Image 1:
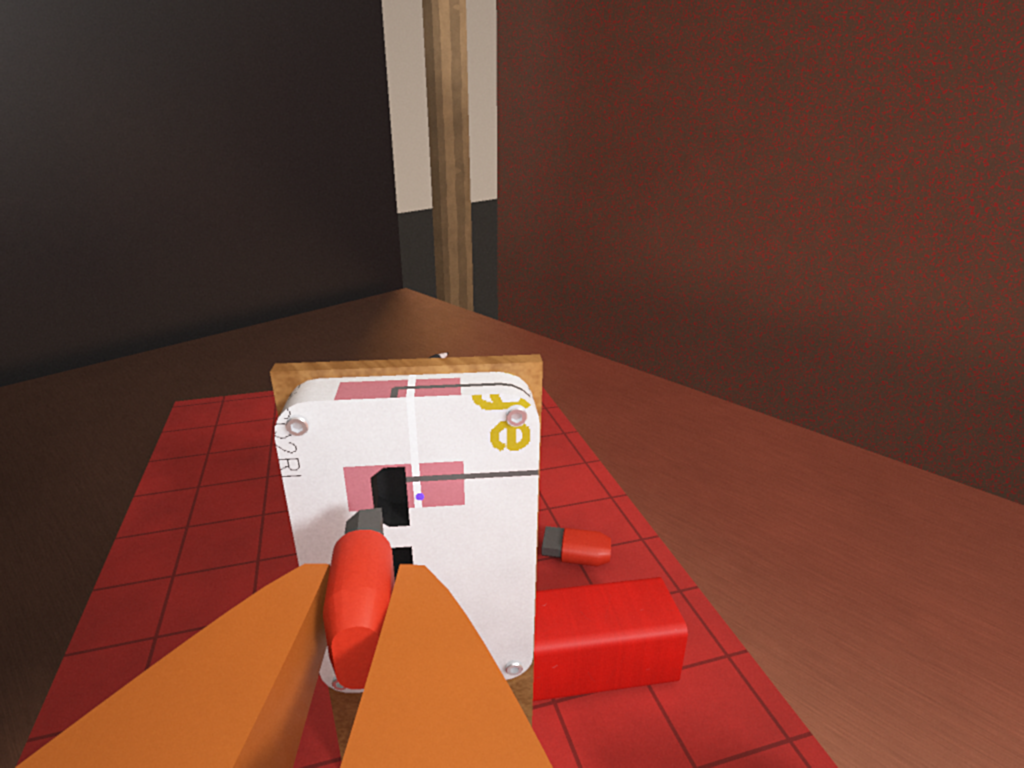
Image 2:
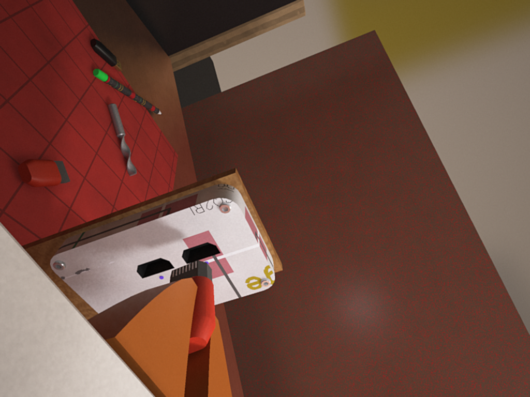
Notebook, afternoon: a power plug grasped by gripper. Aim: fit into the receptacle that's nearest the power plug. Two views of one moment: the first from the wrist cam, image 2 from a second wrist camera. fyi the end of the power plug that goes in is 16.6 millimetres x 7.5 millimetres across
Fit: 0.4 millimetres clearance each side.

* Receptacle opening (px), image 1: (390, 497)
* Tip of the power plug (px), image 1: (366, 541)
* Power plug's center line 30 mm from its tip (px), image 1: (359, 642)
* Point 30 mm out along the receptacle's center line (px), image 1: (378, 589)
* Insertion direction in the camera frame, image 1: [-0.10, -0.44, 0.89]
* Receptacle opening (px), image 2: (199, 252)
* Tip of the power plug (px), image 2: (189, 270)
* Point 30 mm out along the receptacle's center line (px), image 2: (190, 306)
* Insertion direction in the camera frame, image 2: [-0.06, -0.54, 0.84]
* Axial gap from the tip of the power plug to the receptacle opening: 15 mm
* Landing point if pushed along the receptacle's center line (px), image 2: (194, 246)
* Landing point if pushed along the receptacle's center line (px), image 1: (373, 501)

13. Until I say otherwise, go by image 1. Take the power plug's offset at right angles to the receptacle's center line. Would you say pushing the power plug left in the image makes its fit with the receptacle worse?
Yes

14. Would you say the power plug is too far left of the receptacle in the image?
Yes

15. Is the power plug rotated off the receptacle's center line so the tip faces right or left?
Left

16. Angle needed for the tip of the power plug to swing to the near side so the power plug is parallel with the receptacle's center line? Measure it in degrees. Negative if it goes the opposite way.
6

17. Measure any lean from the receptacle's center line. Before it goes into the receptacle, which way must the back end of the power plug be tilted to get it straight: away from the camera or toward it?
The back end must be tilted 6° away from the camera.

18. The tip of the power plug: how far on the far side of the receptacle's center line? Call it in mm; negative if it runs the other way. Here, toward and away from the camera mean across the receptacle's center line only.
2

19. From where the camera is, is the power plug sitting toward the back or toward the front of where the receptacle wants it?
back
